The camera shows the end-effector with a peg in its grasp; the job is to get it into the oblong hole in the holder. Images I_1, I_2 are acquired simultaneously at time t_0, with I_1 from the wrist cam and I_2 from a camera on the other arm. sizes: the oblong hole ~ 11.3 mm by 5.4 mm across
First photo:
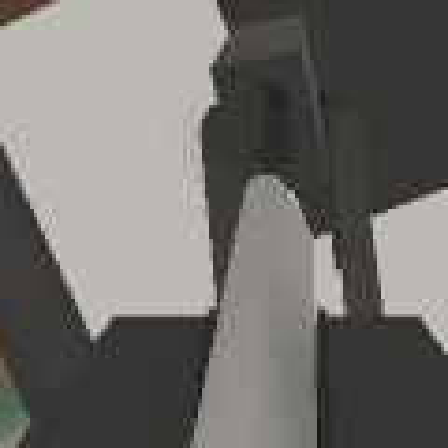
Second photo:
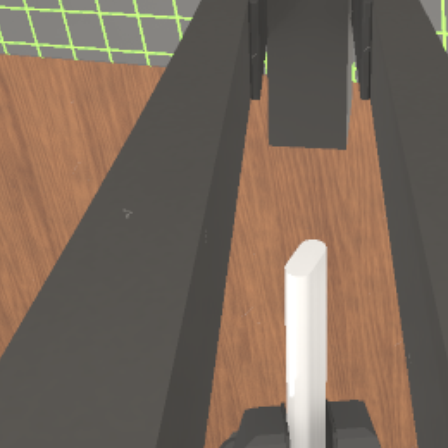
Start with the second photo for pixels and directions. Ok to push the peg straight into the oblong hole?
No. Turn the peg 18° clockwise, as seen from its back end. Shift the peg 1.1 mm right and 5.1 mm away from the camera. Then guide it straight in.

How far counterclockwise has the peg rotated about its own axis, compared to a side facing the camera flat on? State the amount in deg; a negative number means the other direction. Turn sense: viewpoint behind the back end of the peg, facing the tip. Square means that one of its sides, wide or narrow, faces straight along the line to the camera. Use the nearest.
24
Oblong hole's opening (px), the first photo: (270, 127)
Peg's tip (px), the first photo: (279, 217)
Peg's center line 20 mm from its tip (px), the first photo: (273, 287)
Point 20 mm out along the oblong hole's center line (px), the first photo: (265, 167)
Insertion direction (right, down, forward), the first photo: [0.00, -0.39, 0.92]
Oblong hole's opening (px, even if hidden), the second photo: (312, 120)
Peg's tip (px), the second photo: (305, 257)
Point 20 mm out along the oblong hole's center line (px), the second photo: (312, 224)
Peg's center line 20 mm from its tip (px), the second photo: (306, 354)
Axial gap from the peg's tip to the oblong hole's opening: 22.9 mm
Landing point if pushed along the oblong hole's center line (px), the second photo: (306, 135)
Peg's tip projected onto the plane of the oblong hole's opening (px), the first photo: (282, 164)
